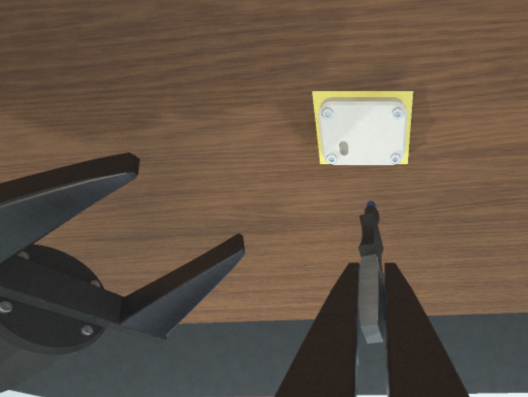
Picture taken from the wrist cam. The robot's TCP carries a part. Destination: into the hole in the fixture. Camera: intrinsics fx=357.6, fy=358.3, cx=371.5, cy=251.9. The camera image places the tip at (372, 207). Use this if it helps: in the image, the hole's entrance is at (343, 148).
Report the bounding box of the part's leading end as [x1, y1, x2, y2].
[366, 200, 377, 214]

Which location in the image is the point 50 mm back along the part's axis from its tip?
(372, 296)

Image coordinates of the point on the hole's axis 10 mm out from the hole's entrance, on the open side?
(342, 157)

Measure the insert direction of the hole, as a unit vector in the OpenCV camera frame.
[0.00, -0.69, 0.72]

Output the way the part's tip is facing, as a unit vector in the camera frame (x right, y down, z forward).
[0.00, -0.69, 0.72]

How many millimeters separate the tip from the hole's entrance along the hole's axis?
59.5 mm

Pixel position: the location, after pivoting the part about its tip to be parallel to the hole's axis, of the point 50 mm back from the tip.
(372, 295)

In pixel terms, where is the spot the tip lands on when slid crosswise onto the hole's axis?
(336, 212)

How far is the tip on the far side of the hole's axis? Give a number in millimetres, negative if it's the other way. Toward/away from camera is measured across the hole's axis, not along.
-4.0

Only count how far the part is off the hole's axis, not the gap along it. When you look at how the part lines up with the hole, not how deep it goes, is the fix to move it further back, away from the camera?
Yes

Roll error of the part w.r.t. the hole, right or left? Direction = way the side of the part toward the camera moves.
Left

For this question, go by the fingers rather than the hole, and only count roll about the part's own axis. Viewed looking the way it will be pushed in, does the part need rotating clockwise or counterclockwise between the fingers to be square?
clockwise

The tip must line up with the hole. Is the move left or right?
Left

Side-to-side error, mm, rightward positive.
15.7 mm
